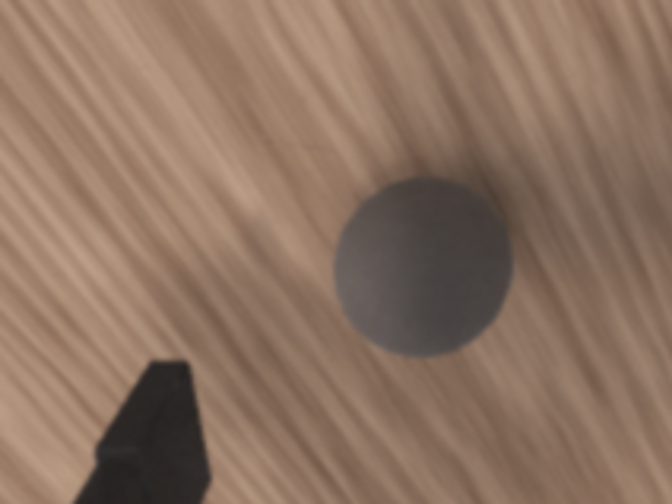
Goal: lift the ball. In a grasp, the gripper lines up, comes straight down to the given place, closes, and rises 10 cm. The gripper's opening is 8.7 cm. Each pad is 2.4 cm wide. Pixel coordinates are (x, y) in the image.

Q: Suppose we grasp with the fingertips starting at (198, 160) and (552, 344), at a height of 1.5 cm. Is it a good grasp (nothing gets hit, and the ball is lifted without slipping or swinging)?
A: Yes
